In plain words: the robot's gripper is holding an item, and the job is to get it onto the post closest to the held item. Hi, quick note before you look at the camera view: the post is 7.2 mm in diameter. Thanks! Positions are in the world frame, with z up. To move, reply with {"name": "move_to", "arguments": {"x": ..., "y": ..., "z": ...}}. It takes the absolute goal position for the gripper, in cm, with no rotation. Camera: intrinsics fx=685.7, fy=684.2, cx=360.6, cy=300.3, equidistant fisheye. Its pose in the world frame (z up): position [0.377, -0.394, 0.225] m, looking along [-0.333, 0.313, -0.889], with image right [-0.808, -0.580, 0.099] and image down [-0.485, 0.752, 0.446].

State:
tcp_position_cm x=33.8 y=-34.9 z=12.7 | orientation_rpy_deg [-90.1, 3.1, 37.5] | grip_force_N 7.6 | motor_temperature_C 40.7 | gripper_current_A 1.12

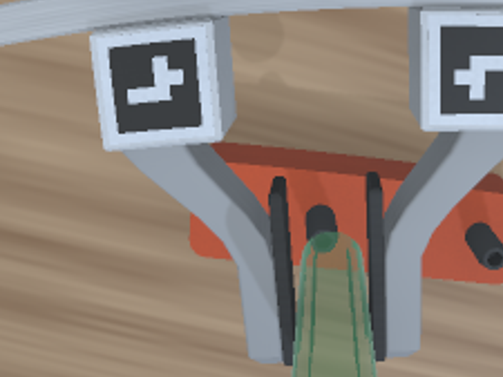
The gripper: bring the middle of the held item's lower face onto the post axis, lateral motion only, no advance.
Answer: {"name": "move_to", "arguments": {"x": 33.9, "y": -34.8, "z": 12.7}}
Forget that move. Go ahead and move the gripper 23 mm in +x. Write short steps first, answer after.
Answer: Now at x=33.8 y=-34.9 z=12.7
Move by x=2.3 y=0.0 z=0.0
x: 33.8 + 2.3 = 36.1
y: -34.9 + 0.0 = -34.9
z: 12.7 + 0.0 = 12.7
Answer: {"name": "move_to", "arguments": {"x": 36.1, "y": -34.9, "z": 12.7}}
